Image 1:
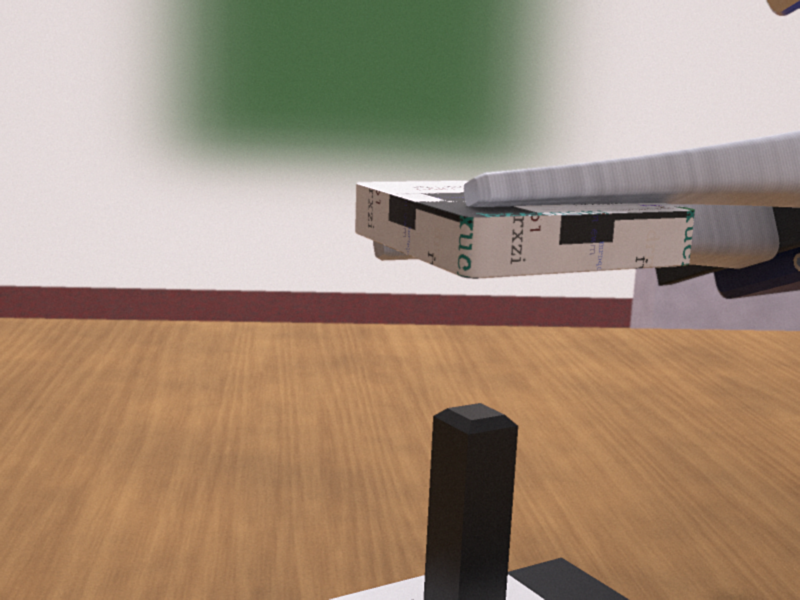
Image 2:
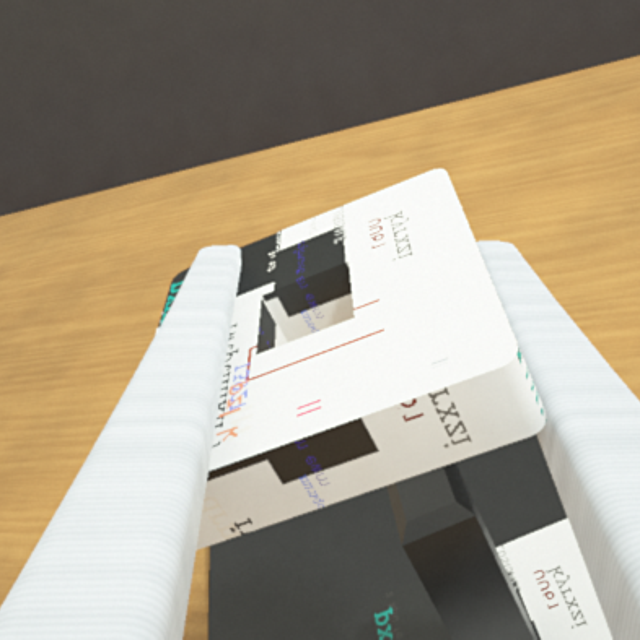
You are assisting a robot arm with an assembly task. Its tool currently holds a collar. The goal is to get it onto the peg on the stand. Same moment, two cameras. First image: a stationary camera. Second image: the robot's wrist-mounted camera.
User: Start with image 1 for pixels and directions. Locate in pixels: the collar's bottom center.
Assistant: (513, 247)
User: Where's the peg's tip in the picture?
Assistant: (475, 411)
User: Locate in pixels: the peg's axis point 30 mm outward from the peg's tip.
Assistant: (485, 263)
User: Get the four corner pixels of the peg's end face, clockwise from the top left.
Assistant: (447, 407), (480, 402), (505, 414), (471, 420)
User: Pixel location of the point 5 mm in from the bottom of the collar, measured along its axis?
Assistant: (515, 222)
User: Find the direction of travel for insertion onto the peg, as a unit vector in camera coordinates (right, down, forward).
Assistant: [-0.04, 0.98, 0.20]
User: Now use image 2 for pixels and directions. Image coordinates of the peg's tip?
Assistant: (424, 491)
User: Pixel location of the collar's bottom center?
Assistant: (335, 362)
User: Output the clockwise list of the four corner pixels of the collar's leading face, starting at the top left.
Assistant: (201, 320), (465, 217), (553, 430), (149, 568)
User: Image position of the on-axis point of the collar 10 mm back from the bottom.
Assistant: (305, 306)
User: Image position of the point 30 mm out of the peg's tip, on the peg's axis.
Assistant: (355, 352)
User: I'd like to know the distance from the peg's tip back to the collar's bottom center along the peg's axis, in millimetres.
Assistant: 33.3 mm
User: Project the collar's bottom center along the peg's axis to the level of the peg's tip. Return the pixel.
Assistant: (417, 521)
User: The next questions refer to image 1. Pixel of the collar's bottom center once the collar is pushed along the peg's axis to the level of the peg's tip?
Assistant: (502, 411)
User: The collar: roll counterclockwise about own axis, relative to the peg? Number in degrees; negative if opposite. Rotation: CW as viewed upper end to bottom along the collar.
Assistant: -6
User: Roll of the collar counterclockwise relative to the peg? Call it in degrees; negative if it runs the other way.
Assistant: -6
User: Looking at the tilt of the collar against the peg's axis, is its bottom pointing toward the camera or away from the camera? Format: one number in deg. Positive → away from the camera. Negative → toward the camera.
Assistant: 1
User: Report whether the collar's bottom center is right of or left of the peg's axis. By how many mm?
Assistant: Right, 5.3 mm
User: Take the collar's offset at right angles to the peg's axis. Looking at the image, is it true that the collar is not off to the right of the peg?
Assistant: No
